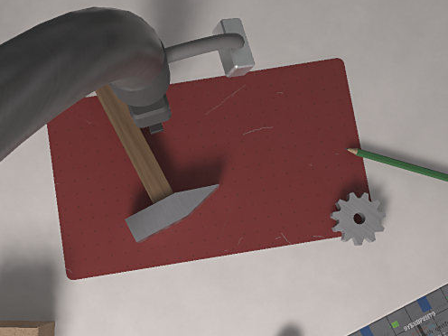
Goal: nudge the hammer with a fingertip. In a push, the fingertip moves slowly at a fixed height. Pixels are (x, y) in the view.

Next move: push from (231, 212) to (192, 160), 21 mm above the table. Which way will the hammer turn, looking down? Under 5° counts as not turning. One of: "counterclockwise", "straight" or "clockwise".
counterclockwise
